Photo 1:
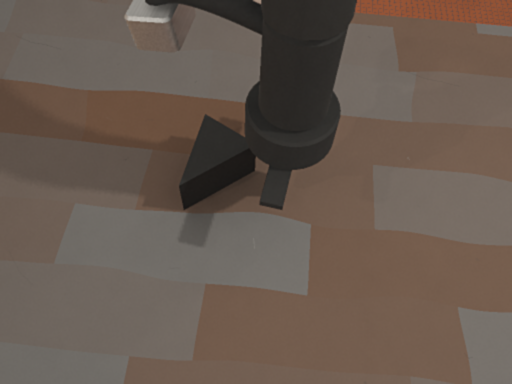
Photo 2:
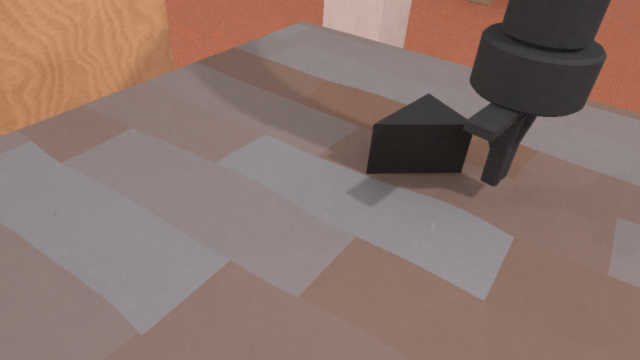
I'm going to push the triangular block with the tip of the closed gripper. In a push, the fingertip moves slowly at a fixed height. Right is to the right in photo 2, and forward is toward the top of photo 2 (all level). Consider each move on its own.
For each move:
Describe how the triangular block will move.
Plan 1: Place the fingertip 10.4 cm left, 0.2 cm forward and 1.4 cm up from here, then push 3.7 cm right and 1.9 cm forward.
It slides along with almost no turn.
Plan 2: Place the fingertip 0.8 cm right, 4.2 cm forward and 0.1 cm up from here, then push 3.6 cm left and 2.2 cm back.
It slides, and turns clockwise by about 45° (seen from above).
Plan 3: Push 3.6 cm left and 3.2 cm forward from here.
It slides, and turns counterclockwise by about 20° (seen from above).
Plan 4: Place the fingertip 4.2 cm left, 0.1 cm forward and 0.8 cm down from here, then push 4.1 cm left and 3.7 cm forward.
It slides, and turns clockwise by about 40° (seen from above).
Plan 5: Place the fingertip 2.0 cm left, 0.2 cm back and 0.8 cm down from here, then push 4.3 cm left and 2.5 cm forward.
It slides, and turns clockwise by about 15° (seen from above).
